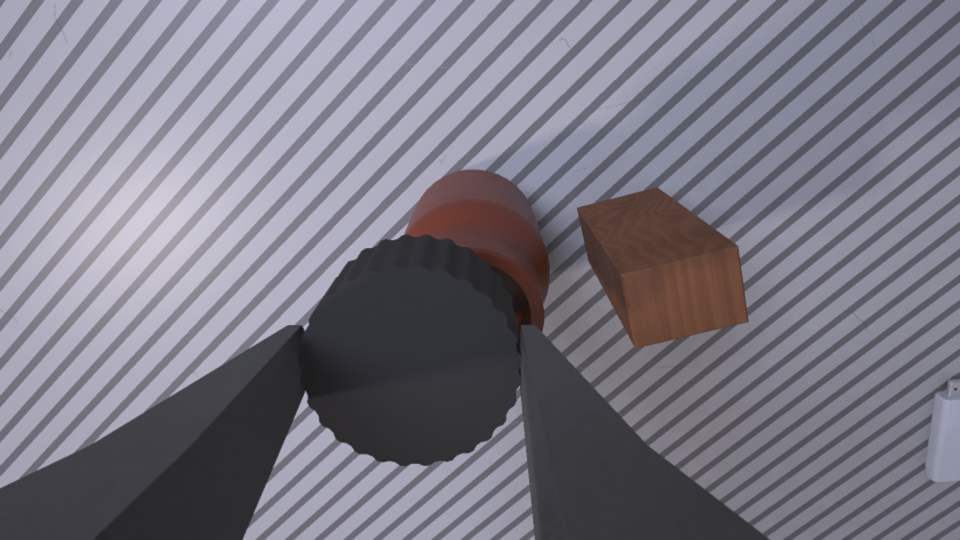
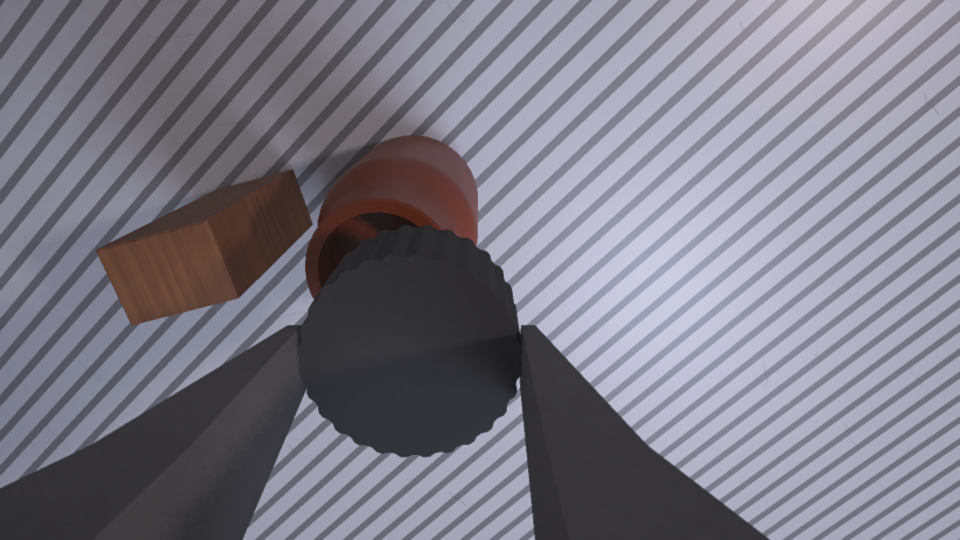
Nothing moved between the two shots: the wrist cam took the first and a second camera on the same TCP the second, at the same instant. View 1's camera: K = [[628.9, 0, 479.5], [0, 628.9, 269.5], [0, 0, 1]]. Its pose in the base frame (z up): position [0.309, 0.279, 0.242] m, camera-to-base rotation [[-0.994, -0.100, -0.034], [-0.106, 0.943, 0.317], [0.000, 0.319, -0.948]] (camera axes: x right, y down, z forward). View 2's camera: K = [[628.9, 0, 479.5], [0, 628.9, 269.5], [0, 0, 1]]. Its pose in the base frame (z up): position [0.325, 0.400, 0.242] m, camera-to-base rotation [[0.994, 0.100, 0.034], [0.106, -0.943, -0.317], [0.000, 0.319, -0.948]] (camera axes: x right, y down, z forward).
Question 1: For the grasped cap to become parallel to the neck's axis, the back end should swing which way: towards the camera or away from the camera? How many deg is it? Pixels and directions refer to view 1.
0.0°

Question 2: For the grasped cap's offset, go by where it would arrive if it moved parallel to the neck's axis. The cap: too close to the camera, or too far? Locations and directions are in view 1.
Too close

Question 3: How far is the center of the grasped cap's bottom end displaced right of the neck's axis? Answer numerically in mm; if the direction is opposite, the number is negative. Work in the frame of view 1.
-12

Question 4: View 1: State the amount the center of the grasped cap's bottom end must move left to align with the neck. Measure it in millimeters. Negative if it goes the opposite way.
-12

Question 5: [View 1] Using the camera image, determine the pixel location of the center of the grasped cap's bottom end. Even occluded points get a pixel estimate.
(420, 326)

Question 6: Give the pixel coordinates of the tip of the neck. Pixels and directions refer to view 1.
(470, 319)

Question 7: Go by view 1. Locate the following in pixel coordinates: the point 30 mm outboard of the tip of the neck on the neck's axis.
(468, 374)

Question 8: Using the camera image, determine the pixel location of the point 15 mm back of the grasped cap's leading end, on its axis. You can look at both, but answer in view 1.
(413, 355)

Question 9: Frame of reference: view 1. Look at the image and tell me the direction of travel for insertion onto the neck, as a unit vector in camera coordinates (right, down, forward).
[0.00, -0.32, 0.95]

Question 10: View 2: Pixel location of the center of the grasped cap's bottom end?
(420, 318)

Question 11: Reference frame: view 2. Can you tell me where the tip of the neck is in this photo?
(380, 273)

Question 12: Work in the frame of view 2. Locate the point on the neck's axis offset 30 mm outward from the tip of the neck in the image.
(359, 319)

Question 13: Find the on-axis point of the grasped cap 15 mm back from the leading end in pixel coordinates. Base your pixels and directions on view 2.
(413, 346)

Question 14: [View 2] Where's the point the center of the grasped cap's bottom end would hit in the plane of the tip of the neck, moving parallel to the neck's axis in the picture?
(426, 293)

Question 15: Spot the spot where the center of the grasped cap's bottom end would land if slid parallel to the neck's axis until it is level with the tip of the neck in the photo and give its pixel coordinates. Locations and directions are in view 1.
(426, 300)
